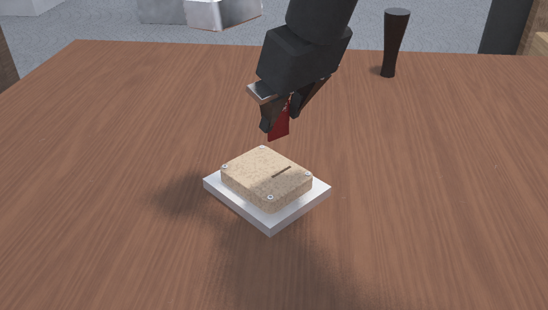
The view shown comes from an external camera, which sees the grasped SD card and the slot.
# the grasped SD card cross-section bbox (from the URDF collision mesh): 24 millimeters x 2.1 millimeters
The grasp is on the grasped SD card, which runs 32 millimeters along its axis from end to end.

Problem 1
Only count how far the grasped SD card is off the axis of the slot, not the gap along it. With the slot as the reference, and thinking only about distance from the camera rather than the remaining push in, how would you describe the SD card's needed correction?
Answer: Further from the camera

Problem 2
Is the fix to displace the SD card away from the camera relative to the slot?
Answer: Yes

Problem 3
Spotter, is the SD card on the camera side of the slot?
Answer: Yes

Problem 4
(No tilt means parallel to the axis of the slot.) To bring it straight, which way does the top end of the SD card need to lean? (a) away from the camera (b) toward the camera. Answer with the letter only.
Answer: b

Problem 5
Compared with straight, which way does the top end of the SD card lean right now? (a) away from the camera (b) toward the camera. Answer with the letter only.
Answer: a

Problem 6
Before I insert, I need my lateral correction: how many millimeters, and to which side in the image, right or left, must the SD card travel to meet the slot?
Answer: 2.9 mm, right

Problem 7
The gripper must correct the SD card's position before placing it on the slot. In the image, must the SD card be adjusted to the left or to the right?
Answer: To the right

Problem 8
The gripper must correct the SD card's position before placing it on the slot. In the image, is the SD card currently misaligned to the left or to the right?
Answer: To the left
